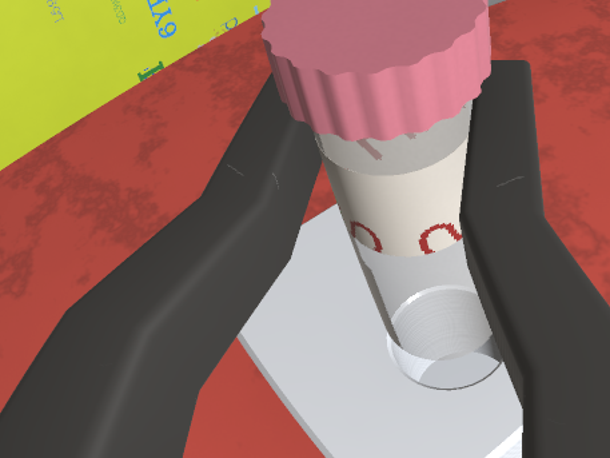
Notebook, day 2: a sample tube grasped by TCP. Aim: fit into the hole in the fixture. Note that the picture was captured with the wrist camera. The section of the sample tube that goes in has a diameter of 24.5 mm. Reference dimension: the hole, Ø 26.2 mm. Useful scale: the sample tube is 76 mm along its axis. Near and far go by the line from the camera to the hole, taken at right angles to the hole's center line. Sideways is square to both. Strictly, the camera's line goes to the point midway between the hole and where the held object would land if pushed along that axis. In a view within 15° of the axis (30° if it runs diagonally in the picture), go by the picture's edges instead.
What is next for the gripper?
It's lined up and straight, so push it straight in.
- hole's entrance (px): [448, 335]
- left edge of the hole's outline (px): [391, 347]
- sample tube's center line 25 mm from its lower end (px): [423, 242]
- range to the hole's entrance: 15.0 cm
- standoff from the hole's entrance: 11 mm
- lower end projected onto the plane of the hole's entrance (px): [448, 335]
